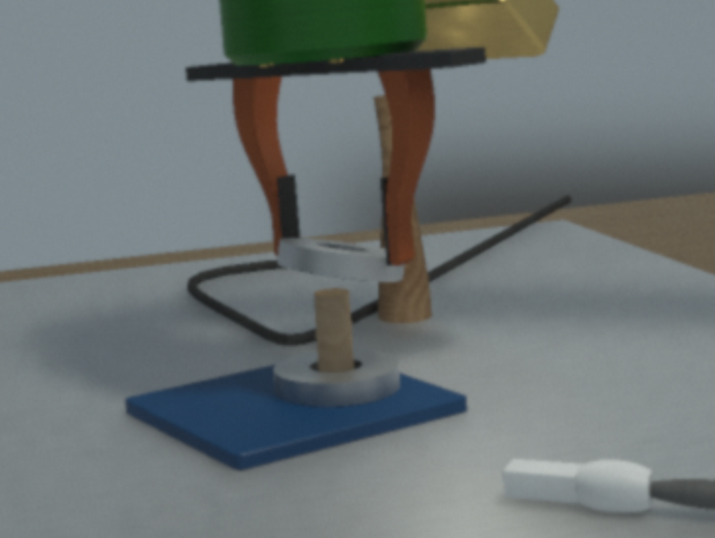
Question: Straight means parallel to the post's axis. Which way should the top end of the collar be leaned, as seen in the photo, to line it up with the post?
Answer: Left
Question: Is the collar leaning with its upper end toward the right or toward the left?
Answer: Its upper end is leaning toward the right.
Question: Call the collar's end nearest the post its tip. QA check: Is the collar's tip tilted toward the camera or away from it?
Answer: The tip is tilted 6° toward the camera.
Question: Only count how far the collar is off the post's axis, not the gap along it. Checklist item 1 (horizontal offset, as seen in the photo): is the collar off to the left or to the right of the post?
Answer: Right
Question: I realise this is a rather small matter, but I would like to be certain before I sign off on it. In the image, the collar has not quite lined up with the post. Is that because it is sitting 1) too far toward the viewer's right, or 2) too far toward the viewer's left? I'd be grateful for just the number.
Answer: 1
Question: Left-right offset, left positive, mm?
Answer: -4 mm
